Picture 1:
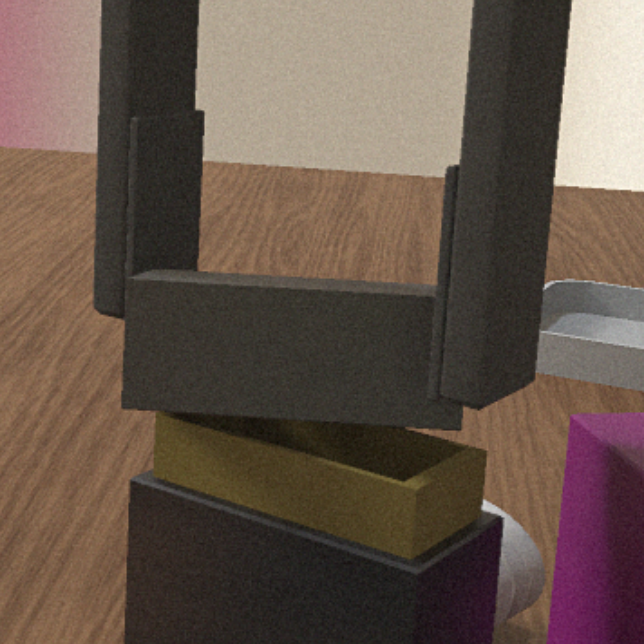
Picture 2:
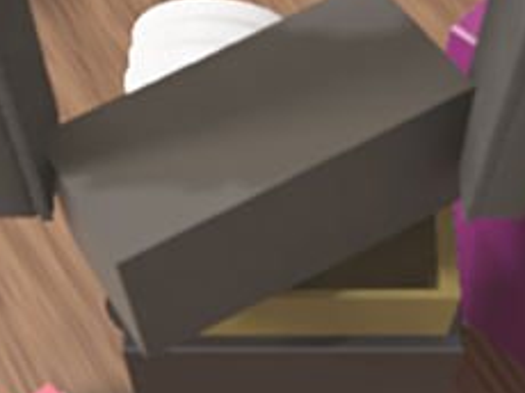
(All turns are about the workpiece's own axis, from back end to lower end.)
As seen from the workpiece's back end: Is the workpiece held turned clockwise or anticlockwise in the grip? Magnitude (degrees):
Anticlockwise, 28.9°
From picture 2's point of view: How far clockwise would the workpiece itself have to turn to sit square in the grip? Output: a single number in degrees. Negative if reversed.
28.9
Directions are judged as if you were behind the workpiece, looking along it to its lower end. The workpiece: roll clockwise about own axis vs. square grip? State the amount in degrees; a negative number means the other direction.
-28.9
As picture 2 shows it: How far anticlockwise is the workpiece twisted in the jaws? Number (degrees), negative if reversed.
28.9
